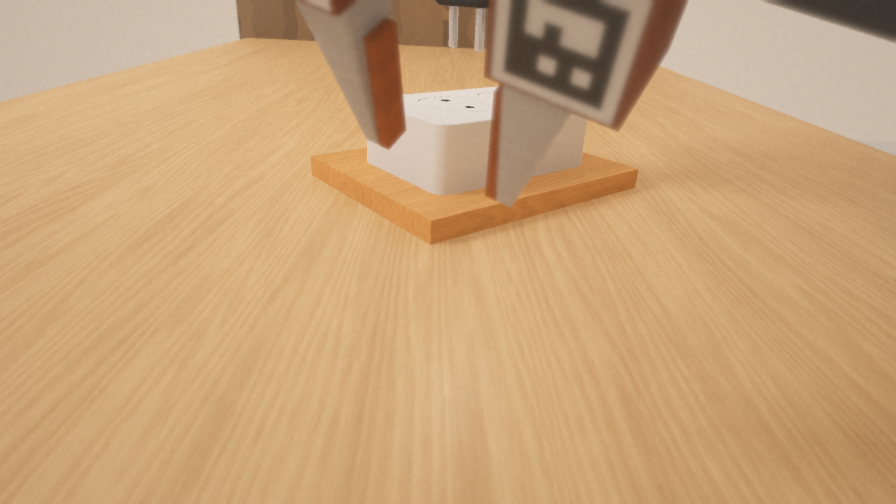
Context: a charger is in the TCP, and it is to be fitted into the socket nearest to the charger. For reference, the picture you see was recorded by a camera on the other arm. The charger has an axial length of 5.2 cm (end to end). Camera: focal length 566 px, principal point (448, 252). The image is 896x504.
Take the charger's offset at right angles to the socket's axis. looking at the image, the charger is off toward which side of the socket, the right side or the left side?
the right side
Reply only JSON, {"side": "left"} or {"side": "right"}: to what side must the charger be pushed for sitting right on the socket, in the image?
{"side": "left"}
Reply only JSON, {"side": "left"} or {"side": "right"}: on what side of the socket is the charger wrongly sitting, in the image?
{"side": "right"}
